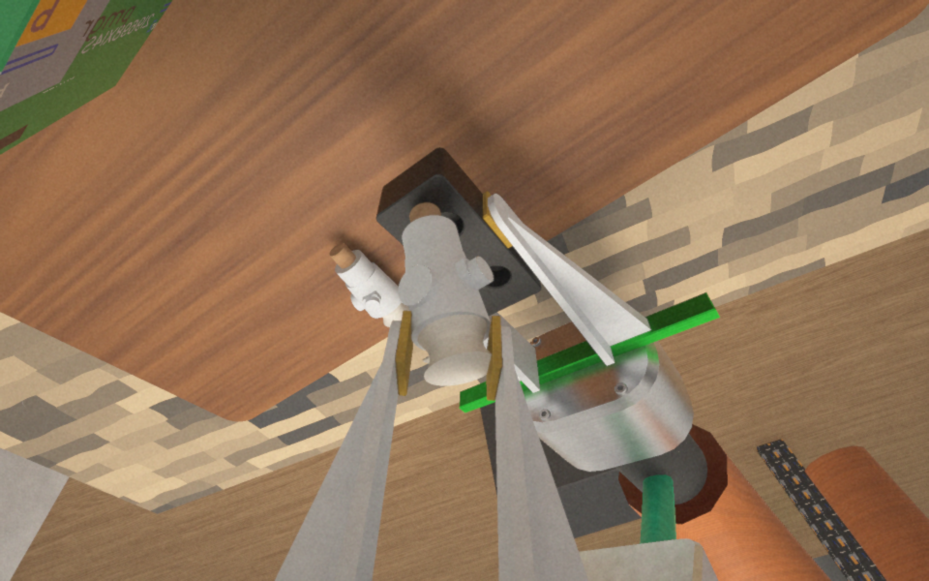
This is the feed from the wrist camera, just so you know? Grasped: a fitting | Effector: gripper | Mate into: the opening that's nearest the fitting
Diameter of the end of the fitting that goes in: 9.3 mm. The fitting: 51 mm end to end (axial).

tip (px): [424, 213]
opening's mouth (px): [446, 226]
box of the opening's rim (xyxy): [430, 213, 463, 239]
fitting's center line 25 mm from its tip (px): [440, 280]
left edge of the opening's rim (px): [430, 225]
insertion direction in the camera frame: [-0.01, -0.72, 0.70]
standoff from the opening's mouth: 1.5 mm
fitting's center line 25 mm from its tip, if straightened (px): [419, 271]
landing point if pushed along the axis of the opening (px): [425, 210]
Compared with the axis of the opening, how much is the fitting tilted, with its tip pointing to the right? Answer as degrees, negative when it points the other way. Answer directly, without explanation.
-13
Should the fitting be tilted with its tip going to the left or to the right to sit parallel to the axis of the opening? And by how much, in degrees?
13° right
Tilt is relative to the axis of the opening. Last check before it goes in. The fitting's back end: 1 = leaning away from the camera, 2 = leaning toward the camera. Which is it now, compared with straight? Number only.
1
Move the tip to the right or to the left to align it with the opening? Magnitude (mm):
6.9 mm right
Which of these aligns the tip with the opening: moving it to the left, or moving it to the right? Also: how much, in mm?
6.9 mm right
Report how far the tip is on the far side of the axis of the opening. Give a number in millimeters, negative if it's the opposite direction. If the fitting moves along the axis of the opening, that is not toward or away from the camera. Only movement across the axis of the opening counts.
-5.4
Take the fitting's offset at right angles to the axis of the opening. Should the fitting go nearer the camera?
No
